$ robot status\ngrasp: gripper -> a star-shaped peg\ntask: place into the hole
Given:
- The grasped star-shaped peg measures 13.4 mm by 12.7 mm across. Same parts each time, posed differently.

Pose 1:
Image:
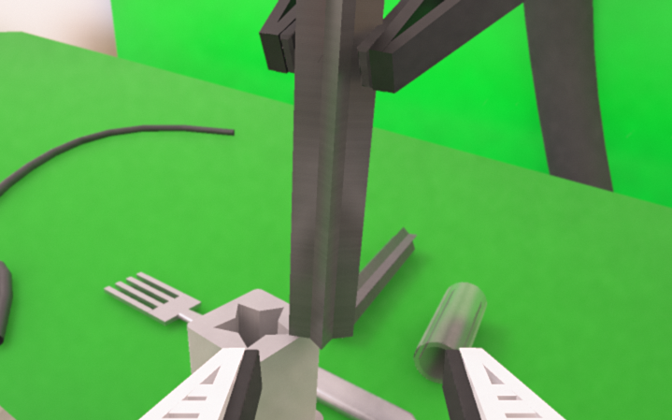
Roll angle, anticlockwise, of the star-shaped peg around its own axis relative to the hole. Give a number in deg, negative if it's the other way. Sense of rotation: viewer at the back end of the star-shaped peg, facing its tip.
+6
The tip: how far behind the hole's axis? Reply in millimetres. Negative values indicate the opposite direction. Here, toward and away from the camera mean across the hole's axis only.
-3.1
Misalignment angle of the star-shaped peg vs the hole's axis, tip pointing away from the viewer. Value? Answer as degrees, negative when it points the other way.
0
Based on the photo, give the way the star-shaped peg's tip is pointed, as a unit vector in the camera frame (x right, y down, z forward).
[-0.08, 0.86, 0.50]
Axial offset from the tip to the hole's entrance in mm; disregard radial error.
0.7 mm

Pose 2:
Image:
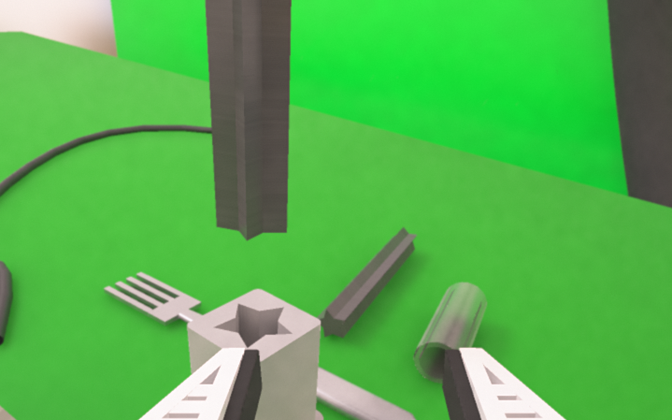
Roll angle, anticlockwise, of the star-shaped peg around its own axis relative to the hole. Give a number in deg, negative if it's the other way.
0
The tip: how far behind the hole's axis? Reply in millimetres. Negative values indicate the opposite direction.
0.0
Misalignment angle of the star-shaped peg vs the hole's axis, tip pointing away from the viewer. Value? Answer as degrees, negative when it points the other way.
0
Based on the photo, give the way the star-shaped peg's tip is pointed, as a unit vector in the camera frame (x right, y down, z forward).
[-0.08, 0.86, 0.50]
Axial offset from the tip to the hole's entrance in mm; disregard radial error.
22.9 mm

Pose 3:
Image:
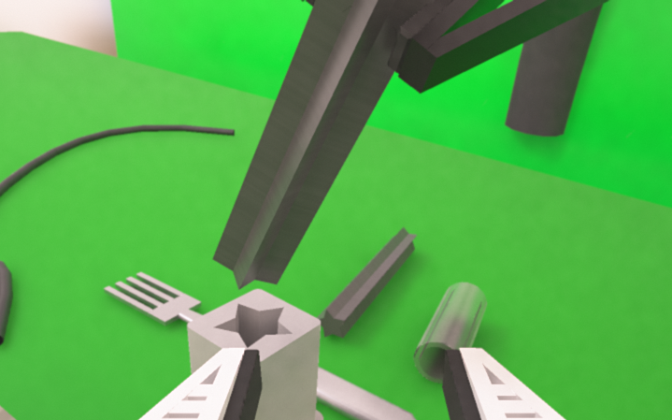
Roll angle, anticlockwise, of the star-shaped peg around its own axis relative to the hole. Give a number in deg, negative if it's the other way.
-1
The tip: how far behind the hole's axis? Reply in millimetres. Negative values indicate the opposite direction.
-1.0
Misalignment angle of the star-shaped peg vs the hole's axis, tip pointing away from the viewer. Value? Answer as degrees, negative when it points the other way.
+21
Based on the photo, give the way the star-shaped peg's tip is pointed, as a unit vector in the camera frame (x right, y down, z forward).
[-0.42, 0.60, 0.68]
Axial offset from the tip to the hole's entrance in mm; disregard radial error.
14.9 mm

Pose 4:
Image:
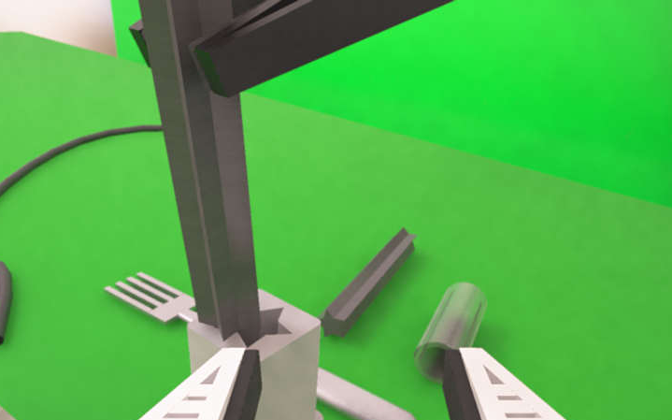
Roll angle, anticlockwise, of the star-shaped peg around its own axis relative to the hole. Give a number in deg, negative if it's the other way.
-4
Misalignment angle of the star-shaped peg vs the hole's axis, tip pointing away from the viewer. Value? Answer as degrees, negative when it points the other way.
+8
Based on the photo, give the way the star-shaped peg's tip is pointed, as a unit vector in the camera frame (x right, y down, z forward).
[-0.04, 0.78, 0.62]
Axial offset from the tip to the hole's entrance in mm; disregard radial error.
1.2 mm

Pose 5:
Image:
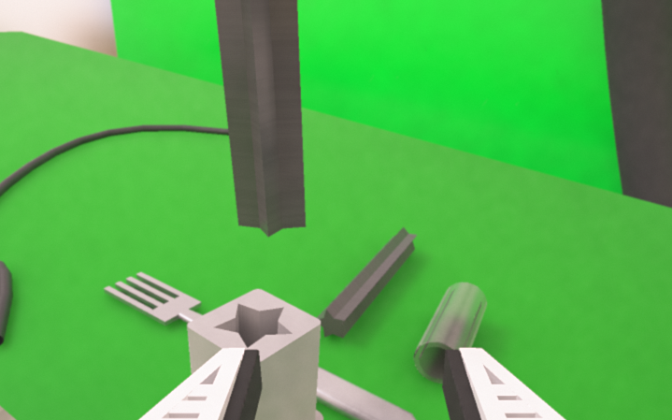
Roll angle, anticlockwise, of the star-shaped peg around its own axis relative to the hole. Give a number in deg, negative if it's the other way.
0
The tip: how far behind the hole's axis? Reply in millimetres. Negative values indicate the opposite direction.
+3.9
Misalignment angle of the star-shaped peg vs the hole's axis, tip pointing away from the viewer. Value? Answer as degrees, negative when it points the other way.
0
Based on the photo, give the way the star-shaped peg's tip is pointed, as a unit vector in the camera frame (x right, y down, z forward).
[-0.01, 0.86, 0.52]
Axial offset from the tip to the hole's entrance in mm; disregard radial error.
22.0 mm
